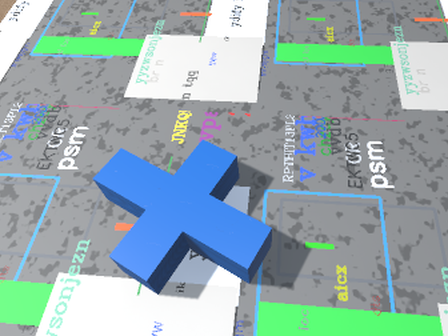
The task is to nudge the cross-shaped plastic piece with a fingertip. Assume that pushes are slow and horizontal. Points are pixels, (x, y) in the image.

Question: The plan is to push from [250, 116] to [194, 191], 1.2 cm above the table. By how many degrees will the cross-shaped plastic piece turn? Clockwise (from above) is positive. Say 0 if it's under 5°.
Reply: 0
